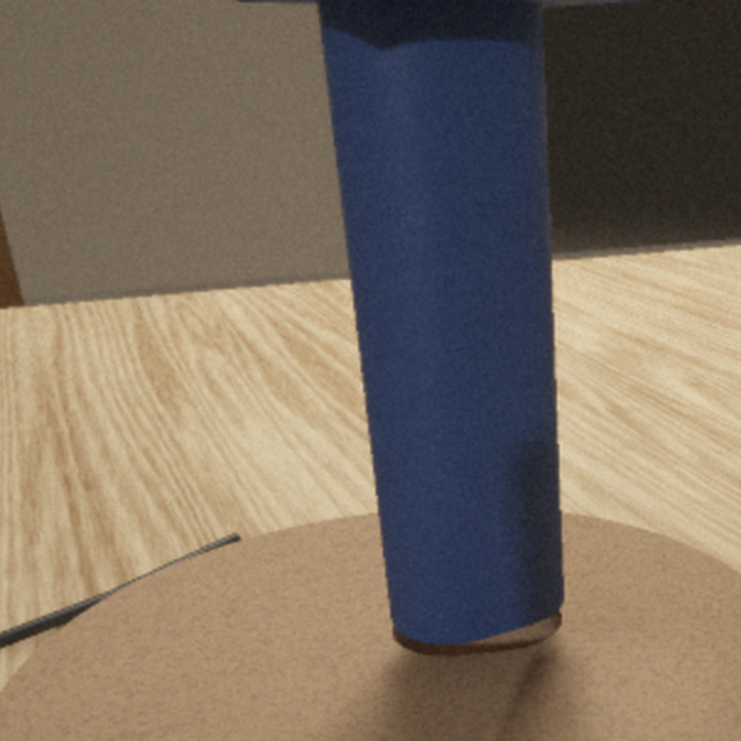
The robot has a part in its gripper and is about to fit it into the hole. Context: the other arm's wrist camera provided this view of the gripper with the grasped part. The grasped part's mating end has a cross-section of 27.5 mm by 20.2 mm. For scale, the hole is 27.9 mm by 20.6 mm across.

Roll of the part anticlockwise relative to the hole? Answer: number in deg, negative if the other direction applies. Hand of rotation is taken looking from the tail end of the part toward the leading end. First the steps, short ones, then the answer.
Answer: Across its leading end, its midline runs from [397, 628] to [555, 584]
Matched to the hole, that would run from [390, 614] to [565, 597]
So it's rolled about 22° anticlockwise
Answer: 22
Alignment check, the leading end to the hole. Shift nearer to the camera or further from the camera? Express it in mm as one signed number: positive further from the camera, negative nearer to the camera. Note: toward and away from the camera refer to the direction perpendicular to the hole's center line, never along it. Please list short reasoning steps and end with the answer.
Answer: Leading end at [479, 605], hole at [478, 622]
Gap along the axis ≈ 6.7 mm
Pushed straight in, it lands at [482, 643]
Its miss has a component of 20.9 px nearer to the camera
Scale that way ≈ 2.96 px/mm
Offset = 20.9 / 2.96 = 7.1 mm
Answer: 7.1
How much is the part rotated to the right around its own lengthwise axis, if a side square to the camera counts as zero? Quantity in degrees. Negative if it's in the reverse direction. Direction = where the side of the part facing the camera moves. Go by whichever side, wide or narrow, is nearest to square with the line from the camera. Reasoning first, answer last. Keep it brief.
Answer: Across its leading end, its midline runs from [397, 628] to [555, 584]
Square to the camera, that would run from [390, 612] to [565, 598]
So it's rolled about 24° to the right
Answer: 24
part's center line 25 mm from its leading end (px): [467, 454]
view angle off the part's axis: 63°
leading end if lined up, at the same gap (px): [475, 586]
